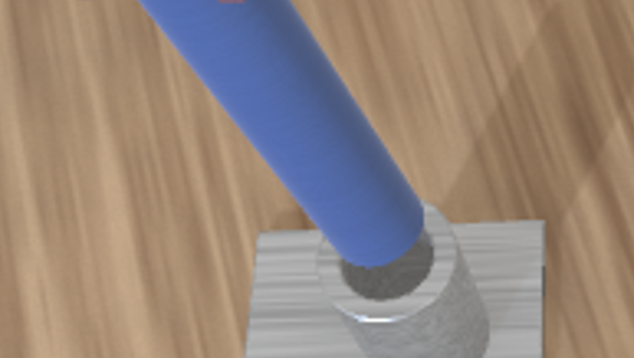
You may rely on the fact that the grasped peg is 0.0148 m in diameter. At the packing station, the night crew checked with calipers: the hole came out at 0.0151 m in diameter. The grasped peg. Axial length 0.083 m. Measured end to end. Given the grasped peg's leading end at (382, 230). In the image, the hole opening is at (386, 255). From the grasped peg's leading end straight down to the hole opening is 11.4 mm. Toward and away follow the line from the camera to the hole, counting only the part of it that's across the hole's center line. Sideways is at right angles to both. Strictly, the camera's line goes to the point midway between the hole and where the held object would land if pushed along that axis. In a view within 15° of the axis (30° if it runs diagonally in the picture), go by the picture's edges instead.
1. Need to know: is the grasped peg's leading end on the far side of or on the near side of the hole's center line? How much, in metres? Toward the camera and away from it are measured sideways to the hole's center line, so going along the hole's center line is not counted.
0.0014 m to the near side

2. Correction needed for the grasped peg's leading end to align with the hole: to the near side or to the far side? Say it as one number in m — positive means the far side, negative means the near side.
0.0014

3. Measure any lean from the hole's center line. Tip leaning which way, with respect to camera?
Toward the camera.

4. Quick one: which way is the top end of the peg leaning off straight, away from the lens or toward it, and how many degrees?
Away from the lens, 7°

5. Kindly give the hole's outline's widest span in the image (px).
95

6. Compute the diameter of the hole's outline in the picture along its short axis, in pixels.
82

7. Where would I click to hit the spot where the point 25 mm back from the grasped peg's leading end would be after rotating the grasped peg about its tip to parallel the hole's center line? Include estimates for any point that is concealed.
(344, 157)

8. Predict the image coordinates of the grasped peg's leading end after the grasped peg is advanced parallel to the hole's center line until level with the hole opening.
(396, 259)
